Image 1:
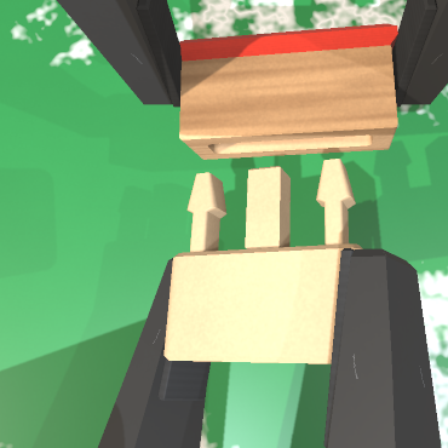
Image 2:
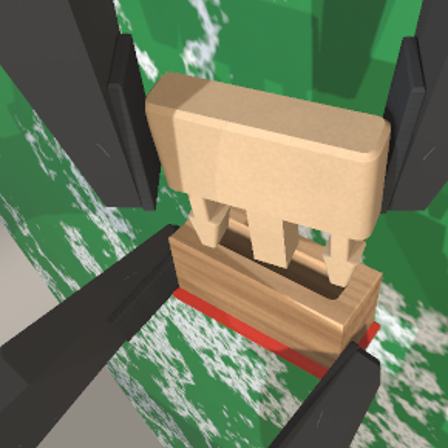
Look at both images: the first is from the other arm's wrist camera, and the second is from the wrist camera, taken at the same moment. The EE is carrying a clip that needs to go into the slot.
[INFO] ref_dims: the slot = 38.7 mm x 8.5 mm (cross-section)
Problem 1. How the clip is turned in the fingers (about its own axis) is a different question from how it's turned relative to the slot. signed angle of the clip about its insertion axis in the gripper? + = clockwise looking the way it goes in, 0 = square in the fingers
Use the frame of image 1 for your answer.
+22°
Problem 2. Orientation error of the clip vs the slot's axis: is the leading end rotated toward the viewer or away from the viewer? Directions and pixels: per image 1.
away
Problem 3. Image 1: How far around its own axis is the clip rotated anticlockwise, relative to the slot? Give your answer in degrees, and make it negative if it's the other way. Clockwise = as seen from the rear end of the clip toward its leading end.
11
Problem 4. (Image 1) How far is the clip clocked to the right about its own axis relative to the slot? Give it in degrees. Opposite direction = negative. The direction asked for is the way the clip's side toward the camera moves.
-11
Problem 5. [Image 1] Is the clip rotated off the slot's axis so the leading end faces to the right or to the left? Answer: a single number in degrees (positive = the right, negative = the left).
2
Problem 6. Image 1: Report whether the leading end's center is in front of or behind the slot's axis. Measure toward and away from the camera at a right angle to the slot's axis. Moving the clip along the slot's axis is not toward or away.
in front
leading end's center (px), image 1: (269, 172)
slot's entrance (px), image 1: (290, 145)
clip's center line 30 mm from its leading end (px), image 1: (266, 309)
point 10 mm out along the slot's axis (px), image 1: (291, 186)
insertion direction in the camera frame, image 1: [-0.03, -0.97, 0.23]
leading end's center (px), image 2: (277, 251)
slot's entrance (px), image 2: (272, 254)
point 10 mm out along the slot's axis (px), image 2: (271, 223)
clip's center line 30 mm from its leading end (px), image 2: (265, 152)
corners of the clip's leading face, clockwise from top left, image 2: (214, 219), (357, 260), (346, 287), (200, 243)
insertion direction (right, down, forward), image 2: [0.03, 0.65, 0.76]
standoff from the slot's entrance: 7.4 mm
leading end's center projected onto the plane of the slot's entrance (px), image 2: (277, 273)
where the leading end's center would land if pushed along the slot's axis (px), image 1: (269, 140)
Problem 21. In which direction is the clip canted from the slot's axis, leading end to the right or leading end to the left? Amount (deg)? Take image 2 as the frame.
right, 3°
